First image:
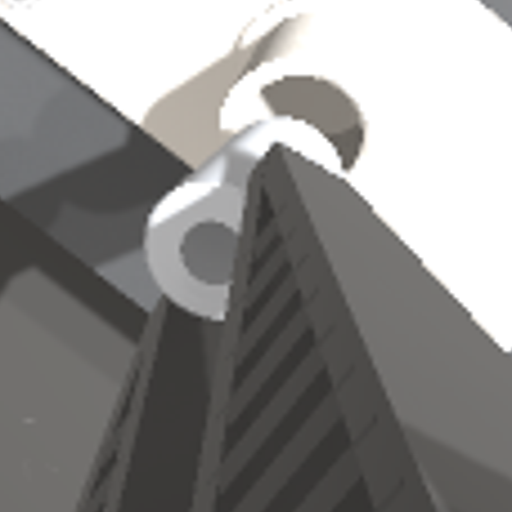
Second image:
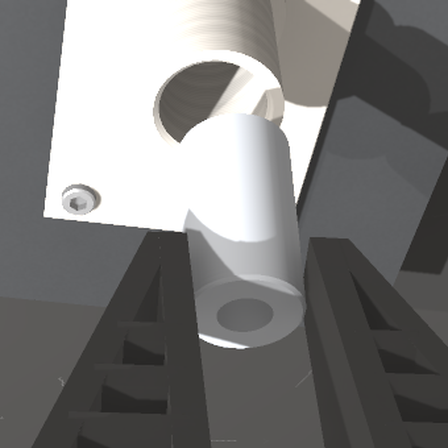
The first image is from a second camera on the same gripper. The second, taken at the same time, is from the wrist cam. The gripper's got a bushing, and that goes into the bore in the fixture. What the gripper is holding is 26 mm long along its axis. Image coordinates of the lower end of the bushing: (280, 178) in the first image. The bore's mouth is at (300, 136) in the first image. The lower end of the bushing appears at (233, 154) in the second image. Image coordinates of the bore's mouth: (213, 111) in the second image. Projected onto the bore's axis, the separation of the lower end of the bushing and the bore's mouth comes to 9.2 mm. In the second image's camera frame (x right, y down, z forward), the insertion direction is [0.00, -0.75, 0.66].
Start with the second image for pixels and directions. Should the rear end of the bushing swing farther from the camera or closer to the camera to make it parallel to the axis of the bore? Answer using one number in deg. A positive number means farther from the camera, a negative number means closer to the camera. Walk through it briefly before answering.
If it were straight, the bushing would be seen about 38° from end-on
It's seen about 46° from end-on
Its rear end leans 46 - 38 = 8° farther from the camera, so its tip points closer to the camera
Answer: -8

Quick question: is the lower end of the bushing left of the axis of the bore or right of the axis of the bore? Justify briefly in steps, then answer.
Tip at (233, 154), bore at (213, 111)
Gap along the axis ≈ 9.2 mm
Pushed straight in, it lands at (230, 110)
Its miss has a component of 16.8 px right
Scale that way ≈ 7.5 px/mm
Offset = 16.8 / 7.5 = 2.2 mm
Answer: Right
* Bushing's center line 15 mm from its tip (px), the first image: (243, 219)
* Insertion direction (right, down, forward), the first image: [0.15, -0.40, 0.91]
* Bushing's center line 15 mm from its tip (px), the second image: (239, 244)
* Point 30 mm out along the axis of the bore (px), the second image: (223, 265)
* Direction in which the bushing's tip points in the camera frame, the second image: [-0.01, -0.84, 0.55]
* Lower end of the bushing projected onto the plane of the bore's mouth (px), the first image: (291, 151)
